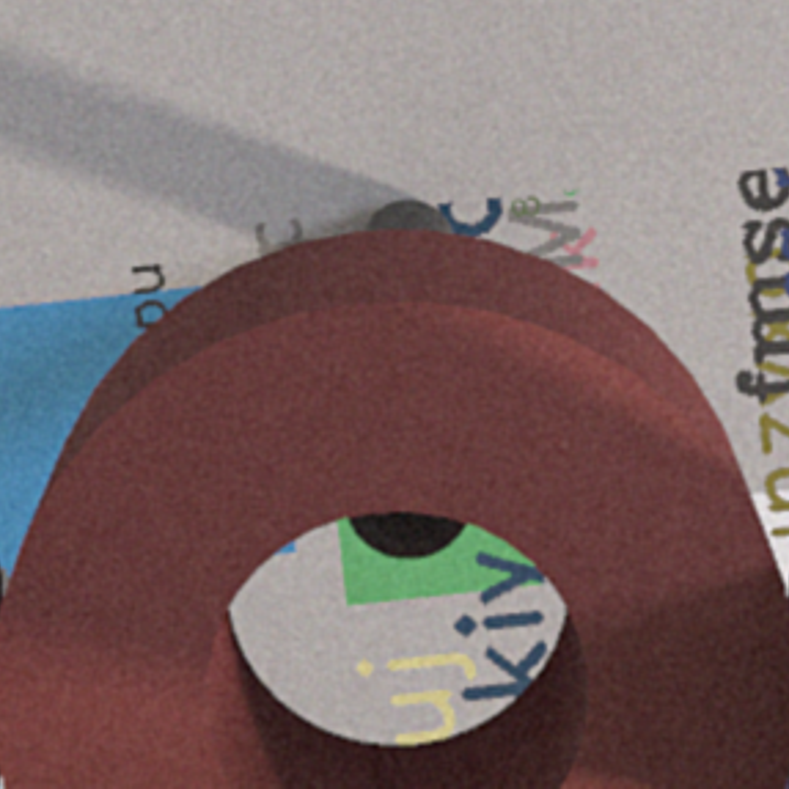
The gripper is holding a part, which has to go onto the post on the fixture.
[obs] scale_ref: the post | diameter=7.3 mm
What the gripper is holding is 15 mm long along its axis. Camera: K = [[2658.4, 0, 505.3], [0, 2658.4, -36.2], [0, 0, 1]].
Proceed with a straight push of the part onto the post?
Yes. It's lined up and straight, so guide it straight on.
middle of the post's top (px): [408, 505]
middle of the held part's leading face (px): [398, 580]
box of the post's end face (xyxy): [369, 467, 447, 543]
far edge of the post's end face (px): [408, 543]
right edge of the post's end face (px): [447, 505]
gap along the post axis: 7.2 mm
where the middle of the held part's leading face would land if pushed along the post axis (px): [398, 534]
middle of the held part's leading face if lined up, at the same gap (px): [408, 550]
